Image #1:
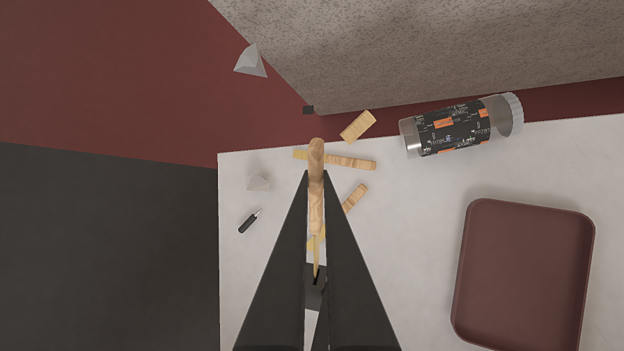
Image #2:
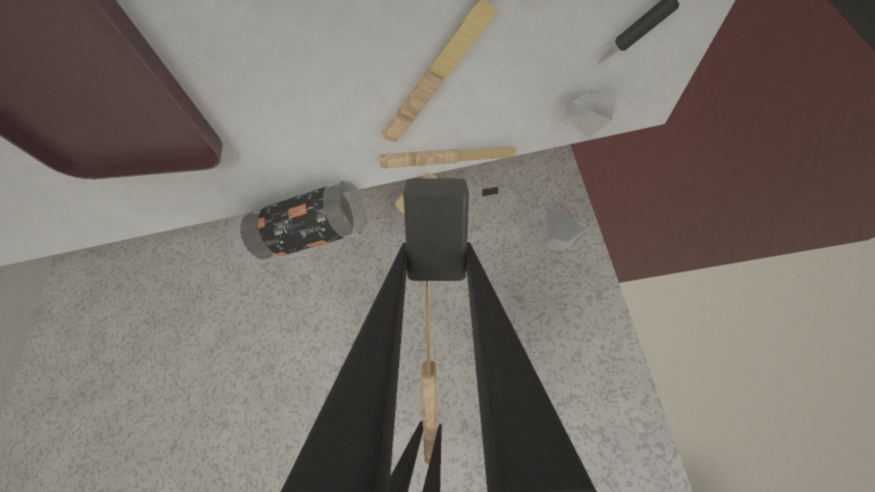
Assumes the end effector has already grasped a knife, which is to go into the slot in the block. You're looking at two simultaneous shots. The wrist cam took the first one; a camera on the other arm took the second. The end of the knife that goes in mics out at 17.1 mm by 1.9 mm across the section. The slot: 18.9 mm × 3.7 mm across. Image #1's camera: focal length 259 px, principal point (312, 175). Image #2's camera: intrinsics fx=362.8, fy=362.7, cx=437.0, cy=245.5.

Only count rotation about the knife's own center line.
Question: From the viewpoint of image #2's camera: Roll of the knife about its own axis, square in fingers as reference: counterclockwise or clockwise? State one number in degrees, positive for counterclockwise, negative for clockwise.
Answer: 12
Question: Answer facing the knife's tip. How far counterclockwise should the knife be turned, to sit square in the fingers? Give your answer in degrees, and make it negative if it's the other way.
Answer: -12
